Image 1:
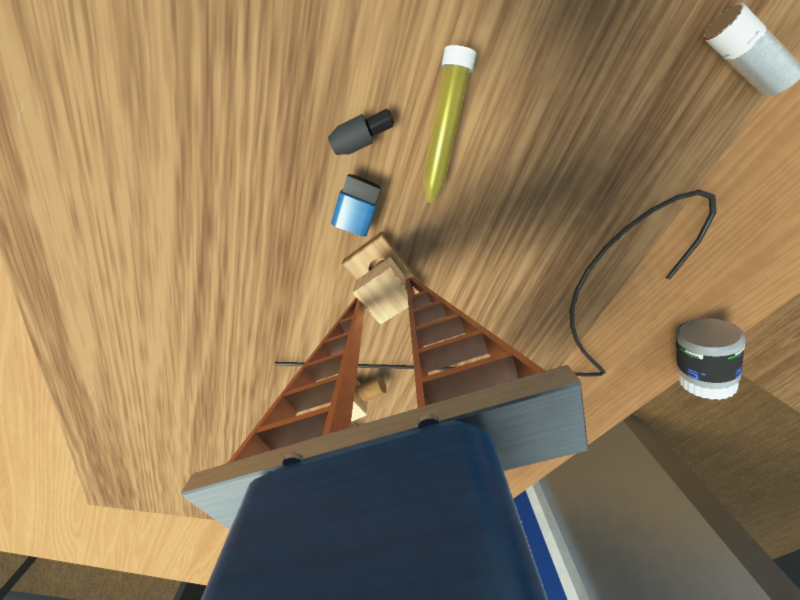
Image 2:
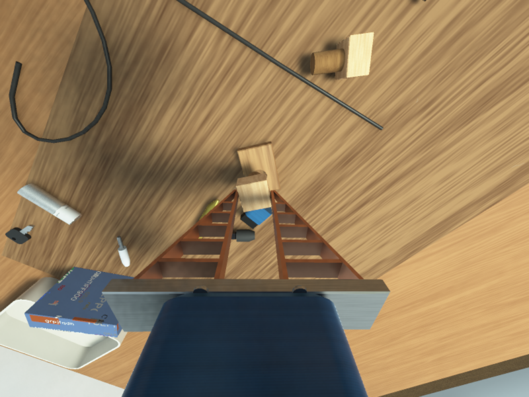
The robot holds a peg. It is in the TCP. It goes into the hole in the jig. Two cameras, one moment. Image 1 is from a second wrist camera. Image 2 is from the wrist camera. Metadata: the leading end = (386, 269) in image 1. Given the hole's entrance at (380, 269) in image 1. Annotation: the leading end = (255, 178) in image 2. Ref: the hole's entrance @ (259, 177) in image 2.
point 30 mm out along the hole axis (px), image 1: (379, 290)
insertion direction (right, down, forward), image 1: [-0.03, -0.48, 0.87]
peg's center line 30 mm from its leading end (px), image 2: (254, 192)
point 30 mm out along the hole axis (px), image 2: (259, 190)
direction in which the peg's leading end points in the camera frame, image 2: [-0.03, -0.48, 0.88]
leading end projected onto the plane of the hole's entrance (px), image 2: (255, 177)
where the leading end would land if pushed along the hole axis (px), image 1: (386, 267)
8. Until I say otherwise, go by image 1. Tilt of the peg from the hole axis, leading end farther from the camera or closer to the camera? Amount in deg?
farther, 1 deg
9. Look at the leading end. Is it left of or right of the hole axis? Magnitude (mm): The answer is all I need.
right, 4 mm
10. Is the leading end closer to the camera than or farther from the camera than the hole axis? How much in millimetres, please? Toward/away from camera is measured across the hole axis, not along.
closer, 2 mm
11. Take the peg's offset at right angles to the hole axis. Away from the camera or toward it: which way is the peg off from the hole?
toward
